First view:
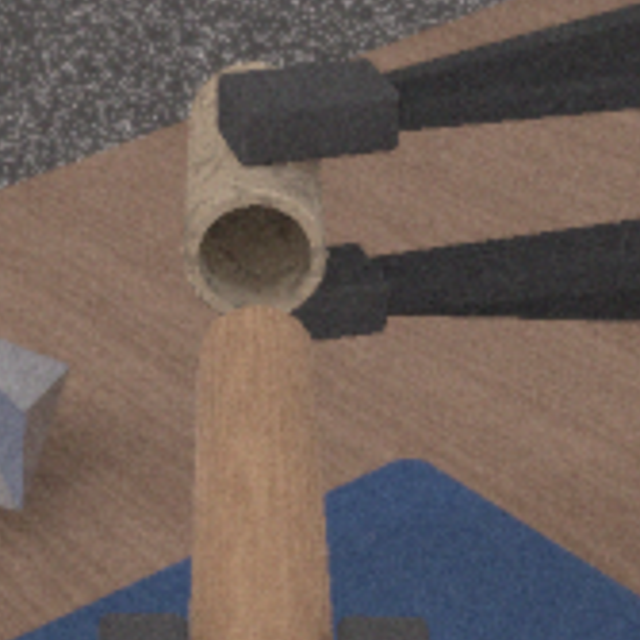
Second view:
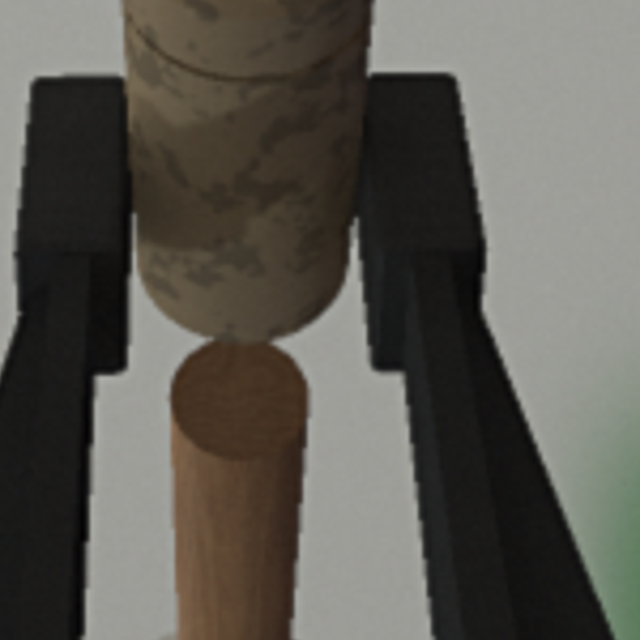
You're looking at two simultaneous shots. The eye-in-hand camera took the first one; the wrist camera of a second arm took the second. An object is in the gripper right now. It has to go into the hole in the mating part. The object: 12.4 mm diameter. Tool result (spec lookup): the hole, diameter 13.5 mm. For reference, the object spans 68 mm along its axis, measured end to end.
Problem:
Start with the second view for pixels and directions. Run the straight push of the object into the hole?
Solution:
Yes. It's lined up and straight, so guide it straight in.
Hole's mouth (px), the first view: (254, 258)
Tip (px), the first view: (256, 357)
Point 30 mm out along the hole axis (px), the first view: (256, 387)
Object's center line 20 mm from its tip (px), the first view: (257, 457)
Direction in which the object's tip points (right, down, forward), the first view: [0.04, -0.59, 0.80]
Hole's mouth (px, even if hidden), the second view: (242, 253)
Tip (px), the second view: (239, 396)
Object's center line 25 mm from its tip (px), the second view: (236, 520)
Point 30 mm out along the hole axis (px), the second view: (238, 431)
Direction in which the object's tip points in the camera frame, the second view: [-0.02, -0.63, -0.78]
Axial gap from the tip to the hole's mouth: 23.5 mm
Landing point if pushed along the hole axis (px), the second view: (242, 253)
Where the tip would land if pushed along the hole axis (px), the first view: (254, 258)
